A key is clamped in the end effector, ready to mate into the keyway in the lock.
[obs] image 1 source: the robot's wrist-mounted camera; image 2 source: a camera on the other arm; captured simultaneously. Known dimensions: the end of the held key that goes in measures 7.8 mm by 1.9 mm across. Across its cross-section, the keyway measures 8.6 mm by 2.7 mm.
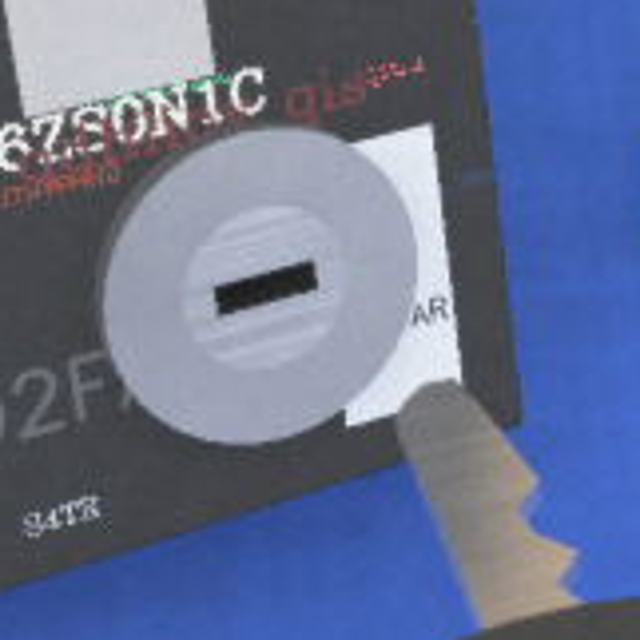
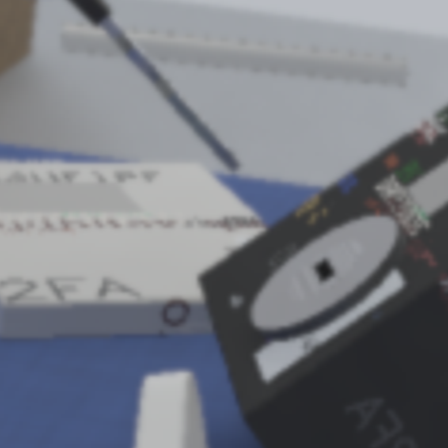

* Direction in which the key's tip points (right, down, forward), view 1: [-0.32, -0.39, 0.86]
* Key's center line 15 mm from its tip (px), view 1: (489, 503)
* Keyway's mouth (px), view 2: (324, 270)
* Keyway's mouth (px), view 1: (266, 287)
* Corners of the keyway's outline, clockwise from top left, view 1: (213, 286), (314, 259), (318, 289), (217, 317)

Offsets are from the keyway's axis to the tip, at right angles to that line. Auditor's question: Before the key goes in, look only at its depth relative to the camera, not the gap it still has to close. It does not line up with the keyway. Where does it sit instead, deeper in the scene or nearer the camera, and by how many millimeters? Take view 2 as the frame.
Nearer the camera, 5 mm

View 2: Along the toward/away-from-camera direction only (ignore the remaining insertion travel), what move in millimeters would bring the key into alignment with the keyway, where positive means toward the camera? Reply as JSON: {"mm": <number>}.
{"mm": -5}
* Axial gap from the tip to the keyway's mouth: 23 mm
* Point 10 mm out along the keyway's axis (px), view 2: (290, 220)
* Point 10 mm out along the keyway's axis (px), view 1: (311, 327)
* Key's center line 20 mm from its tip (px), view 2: (148, 68)
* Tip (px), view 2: (237, 168)

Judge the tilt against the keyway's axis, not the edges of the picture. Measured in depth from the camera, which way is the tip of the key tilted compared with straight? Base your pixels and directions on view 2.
Toward the camera

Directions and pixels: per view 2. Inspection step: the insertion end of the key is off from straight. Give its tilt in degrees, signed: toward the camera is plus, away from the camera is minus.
12°
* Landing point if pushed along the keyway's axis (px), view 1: (323, 295)
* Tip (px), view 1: (438, 391)
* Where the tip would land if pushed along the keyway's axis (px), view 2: (318, 287)

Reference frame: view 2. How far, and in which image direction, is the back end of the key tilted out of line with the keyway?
7° to the left
